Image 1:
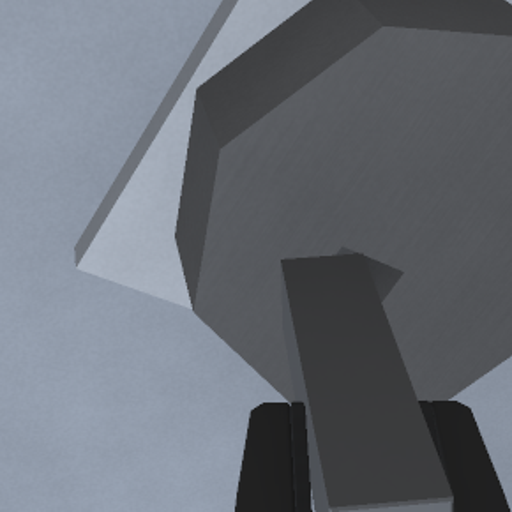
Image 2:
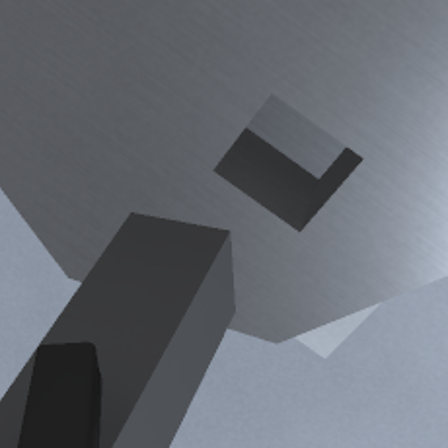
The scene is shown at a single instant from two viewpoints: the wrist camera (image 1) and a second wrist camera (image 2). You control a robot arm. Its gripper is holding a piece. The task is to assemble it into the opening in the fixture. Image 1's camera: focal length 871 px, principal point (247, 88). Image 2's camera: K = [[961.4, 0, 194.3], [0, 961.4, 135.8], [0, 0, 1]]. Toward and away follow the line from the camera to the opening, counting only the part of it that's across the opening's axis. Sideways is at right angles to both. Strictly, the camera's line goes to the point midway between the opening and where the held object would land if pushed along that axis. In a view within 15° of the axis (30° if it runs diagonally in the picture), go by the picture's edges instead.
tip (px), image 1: (322, 290)
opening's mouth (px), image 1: (351, 289)
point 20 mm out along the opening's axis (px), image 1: (399, 382)
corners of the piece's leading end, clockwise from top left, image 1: (280, 258), (362, 252), (362, 322), (282, 328)
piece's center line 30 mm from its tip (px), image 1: (364, 449)
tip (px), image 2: (184, 260)
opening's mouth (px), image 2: (286, 164)
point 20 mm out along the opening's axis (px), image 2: (245, 259)
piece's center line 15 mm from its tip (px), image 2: (127, 358)
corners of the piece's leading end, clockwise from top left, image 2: (131, 210), (231, 229), (236, 310), (142, 289)
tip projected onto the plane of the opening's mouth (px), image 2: (208, 216)
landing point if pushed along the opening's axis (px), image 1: (302, 249)
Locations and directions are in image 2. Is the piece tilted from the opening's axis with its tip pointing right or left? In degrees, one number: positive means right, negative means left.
2
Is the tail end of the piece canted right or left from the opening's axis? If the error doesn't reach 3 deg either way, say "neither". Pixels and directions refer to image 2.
neither
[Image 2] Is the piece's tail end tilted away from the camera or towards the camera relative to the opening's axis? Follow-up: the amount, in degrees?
away, 10 deg
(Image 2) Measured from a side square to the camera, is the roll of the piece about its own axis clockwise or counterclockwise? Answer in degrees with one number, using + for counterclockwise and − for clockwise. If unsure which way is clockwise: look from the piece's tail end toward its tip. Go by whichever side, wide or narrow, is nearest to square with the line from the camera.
27
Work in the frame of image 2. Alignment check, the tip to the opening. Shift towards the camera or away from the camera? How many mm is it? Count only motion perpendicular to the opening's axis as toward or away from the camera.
towards, 10.7 mm
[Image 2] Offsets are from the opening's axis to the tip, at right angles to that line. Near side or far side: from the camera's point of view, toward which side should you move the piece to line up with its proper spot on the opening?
Near side
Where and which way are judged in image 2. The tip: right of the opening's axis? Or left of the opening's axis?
left
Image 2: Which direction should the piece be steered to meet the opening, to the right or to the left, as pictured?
It should be steered to the right.
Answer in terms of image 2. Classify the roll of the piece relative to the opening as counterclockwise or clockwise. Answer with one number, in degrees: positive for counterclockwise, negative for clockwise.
33
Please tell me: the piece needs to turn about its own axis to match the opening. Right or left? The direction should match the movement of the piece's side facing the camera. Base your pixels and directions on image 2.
right
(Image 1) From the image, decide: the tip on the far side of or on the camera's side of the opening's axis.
camera's side
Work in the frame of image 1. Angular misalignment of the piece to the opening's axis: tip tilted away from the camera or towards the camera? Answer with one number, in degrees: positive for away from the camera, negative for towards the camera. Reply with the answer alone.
8
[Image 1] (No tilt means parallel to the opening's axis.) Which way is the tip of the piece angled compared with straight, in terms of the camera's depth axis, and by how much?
Away from the camera, 8°
